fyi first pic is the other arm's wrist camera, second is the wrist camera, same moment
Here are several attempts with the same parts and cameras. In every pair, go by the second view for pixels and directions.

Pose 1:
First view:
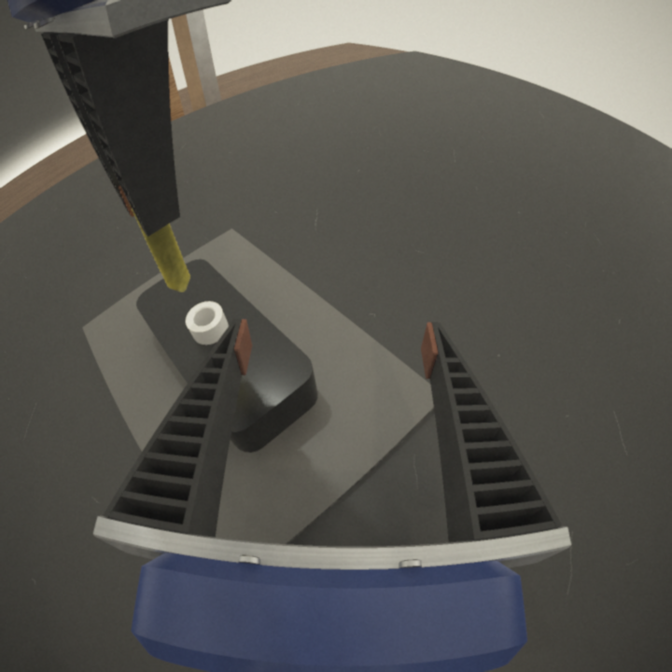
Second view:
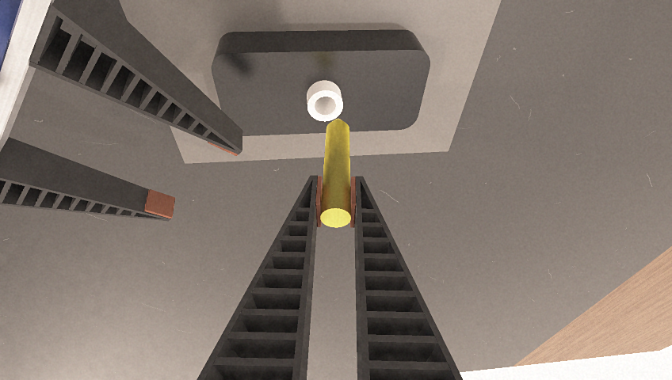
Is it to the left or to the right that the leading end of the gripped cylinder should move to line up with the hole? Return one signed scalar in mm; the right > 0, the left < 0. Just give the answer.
-5
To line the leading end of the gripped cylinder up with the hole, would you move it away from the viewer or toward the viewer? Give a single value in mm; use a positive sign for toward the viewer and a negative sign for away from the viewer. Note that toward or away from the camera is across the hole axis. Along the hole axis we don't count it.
-2
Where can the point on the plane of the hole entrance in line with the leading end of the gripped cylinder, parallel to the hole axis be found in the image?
(334, 101)

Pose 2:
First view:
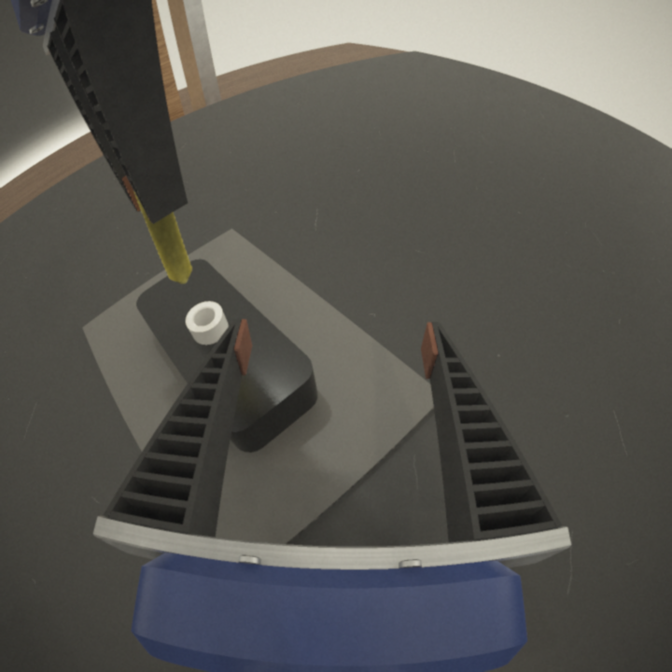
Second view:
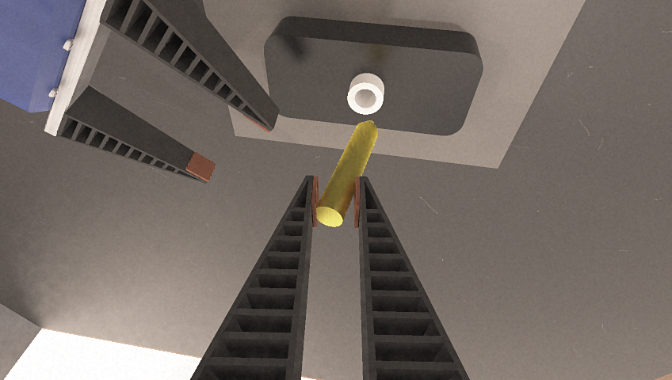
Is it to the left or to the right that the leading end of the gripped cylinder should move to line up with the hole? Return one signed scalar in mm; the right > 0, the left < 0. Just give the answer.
-5
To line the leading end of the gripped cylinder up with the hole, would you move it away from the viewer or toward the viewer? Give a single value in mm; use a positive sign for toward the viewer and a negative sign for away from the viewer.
-1
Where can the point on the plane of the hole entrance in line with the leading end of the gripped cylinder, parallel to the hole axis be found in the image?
(374, 99)
